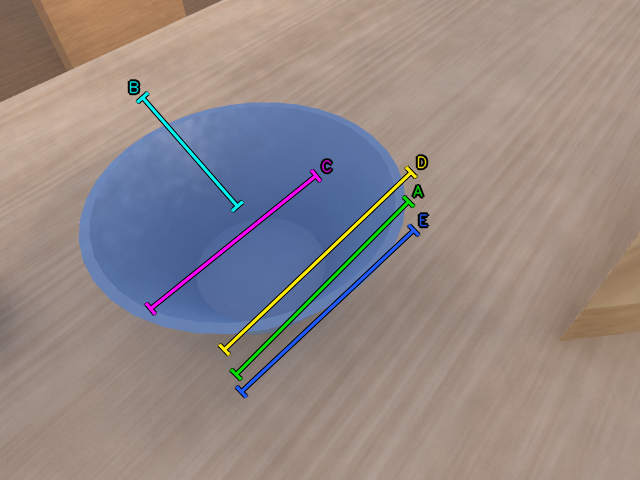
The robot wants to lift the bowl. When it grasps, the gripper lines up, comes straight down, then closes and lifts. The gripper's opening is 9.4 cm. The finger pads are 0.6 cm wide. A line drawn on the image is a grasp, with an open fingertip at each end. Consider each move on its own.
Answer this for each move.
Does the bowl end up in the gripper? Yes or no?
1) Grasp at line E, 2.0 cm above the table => No
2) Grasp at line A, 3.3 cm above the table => No
